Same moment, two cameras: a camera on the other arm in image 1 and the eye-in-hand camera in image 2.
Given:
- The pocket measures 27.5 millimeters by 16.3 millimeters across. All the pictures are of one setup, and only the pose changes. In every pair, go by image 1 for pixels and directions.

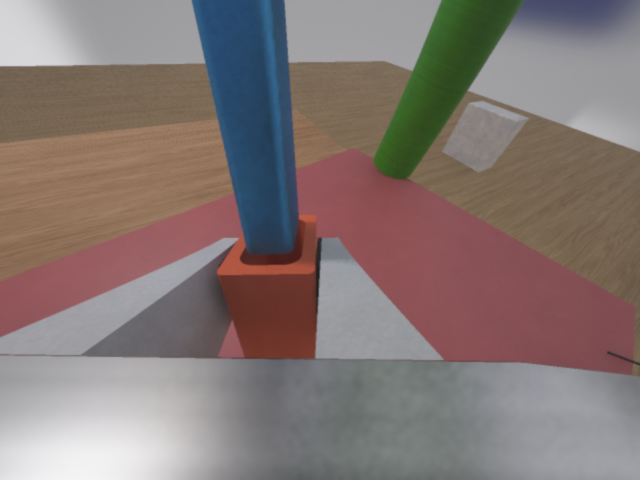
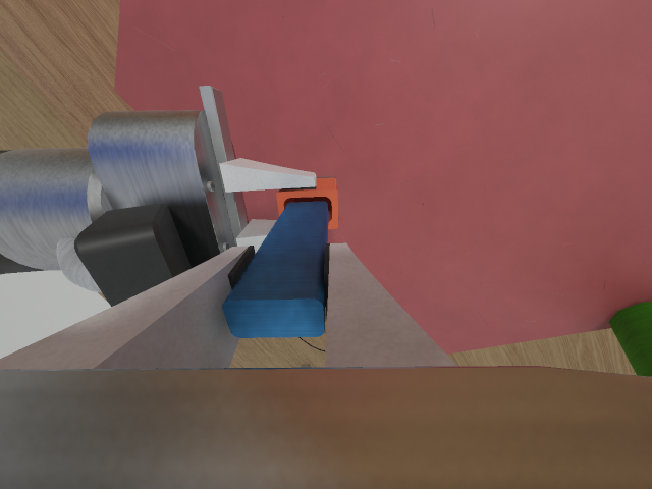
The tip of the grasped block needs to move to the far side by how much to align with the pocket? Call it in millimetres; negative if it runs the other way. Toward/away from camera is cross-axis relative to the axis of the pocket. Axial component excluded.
0.0

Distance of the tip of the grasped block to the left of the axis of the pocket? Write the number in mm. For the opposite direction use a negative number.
0.0

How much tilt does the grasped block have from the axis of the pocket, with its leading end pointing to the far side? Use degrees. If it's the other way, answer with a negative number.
0.0

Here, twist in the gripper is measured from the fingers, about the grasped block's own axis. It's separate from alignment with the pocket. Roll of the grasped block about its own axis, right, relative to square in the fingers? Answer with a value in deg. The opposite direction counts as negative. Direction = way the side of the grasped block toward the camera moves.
0.0
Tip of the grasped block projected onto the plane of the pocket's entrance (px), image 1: [277, 237]
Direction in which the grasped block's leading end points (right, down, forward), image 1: [0.01, 0.87, 0.50]

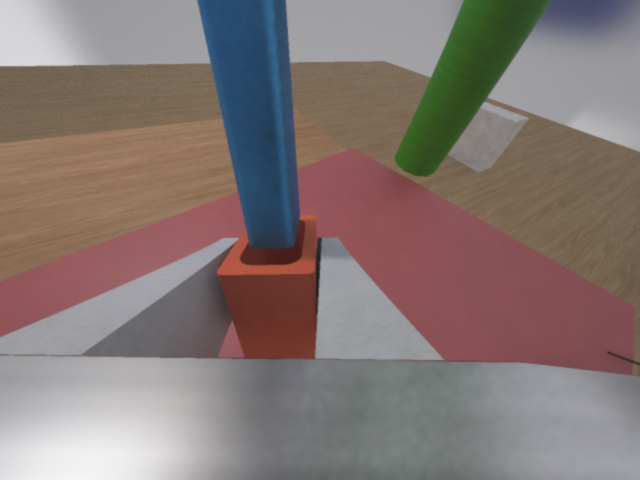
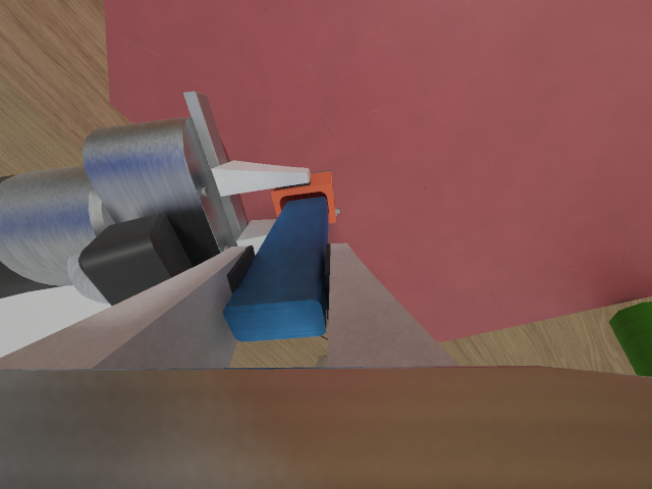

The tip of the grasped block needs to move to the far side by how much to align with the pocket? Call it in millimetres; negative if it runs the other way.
-1.8

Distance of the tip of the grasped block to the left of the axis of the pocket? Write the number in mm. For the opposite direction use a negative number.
-0.6

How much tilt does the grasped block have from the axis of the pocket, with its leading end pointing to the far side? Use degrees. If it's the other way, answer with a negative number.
0.1

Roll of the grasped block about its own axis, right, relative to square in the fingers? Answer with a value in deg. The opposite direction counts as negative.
5.2
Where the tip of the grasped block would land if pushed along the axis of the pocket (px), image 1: [279, 234]
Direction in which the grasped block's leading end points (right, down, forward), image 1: [0.01, 0.87, 0.50]

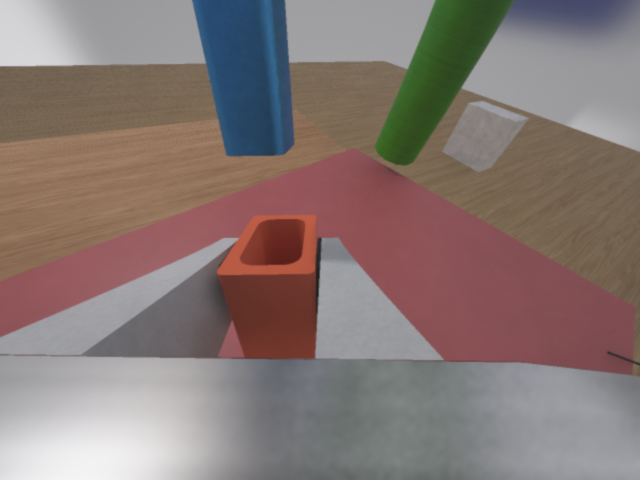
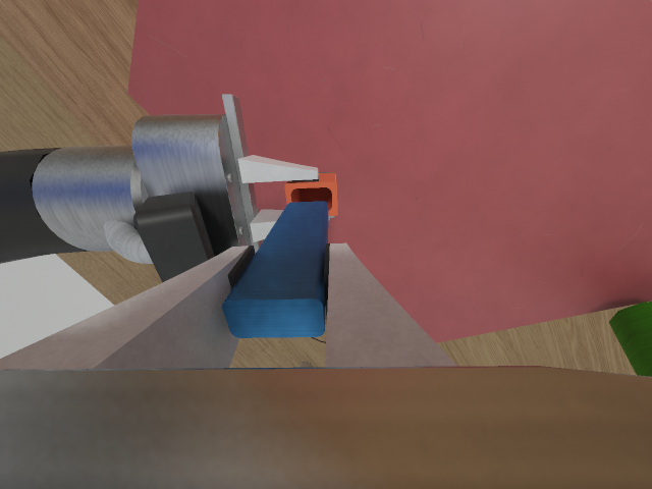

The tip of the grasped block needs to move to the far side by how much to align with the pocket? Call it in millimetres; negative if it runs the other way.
0.2

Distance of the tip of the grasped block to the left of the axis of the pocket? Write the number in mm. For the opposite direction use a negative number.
-0.1

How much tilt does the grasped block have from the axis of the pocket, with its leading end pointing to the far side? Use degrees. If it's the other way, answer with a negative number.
0.1

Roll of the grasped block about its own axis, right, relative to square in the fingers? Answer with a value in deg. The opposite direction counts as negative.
0.0
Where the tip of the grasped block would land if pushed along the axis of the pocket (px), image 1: [277, 238]
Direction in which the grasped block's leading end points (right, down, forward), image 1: [0.01, 0.87, 0.50]

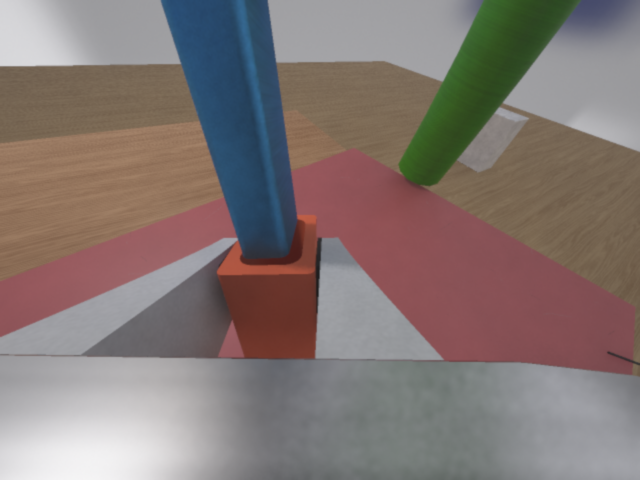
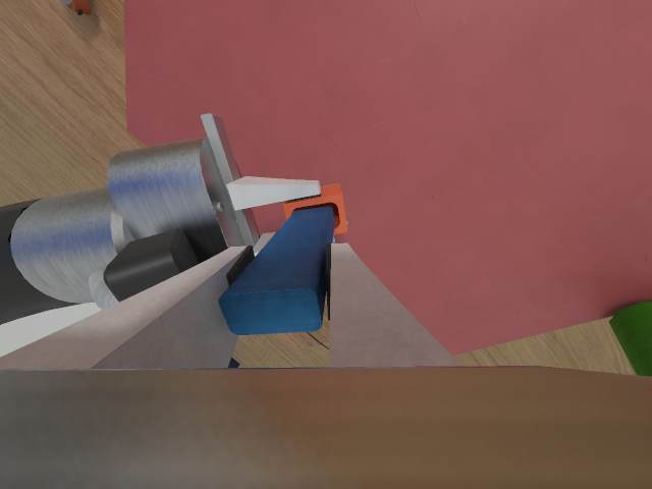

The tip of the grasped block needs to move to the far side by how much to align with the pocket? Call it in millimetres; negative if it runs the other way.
0.7

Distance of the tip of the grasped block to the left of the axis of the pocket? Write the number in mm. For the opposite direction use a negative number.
0.9

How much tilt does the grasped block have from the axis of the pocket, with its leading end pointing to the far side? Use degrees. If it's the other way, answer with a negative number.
1.5

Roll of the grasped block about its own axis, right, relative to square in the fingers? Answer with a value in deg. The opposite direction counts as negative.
5.9
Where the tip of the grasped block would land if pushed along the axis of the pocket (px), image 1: [274, 239]
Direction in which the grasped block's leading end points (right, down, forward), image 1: [0.07, 0.84, 0.53]
